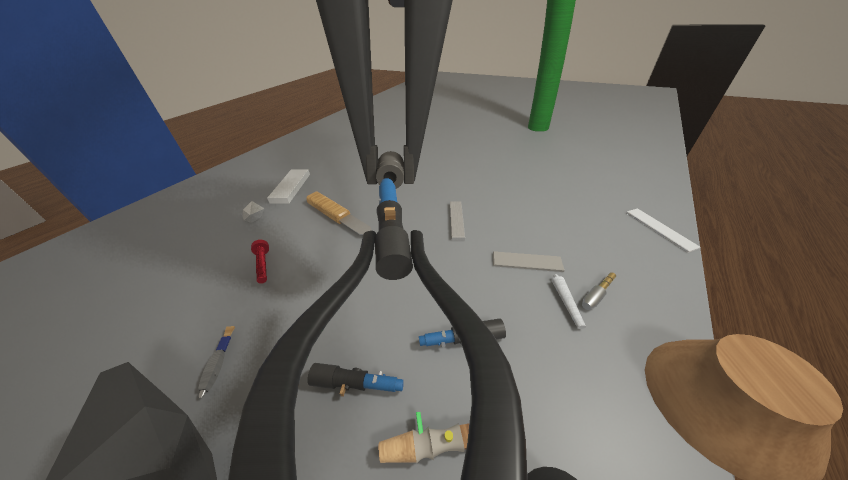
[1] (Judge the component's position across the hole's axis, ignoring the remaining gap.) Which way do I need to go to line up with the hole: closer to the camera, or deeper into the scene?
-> Deeper into the scene.
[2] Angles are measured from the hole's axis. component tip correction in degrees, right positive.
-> 5
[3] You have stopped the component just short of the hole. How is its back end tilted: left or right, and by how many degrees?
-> Right, 5°
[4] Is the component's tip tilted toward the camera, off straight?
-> Yes.
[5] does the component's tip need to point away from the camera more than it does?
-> yes
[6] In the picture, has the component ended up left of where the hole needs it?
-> Yes
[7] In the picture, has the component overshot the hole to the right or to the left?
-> It has overshot to the left.
